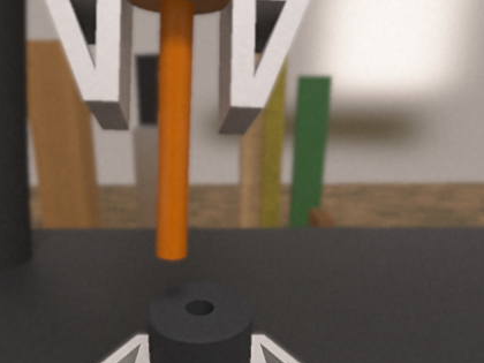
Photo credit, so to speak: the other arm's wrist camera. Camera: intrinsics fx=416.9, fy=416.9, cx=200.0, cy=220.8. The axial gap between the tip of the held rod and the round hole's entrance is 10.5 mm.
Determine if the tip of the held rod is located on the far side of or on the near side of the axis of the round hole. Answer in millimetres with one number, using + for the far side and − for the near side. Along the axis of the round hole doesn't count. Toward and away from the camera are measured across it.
-2.7
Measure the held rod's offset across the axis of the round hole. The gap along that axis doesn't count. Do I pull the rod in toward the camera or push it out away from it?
Push it out away from the camera, 2.7 mm.
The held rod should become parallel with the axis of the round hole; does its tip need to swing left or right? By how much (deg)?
3° right
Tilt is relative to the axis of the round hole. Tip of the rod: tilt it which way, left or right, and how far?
3° to the right
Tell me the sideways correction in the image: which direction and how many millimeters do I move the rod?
Right, 4.0 mm
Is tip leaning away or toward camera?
toward
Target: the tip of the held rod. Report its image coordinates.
(171, 254)
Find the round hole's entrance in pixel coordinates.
(199, 307)
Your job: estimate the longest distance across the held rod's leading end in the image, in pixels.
30
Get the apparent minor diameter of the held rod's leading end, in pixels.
10
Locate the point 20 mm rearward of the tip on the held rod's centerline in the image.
(174, 106)
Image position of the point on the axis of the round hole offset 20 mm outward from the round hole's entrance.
(198, 183)
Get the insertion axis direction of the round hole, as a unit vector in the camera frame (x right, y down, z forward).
[0.01, 0.93, 0.36]
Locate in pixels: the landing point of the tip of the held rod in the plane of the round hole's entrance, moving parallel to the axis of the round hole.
(173, 318)
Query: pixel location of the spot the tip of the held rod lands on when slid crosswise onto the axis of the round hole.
(199, 246)
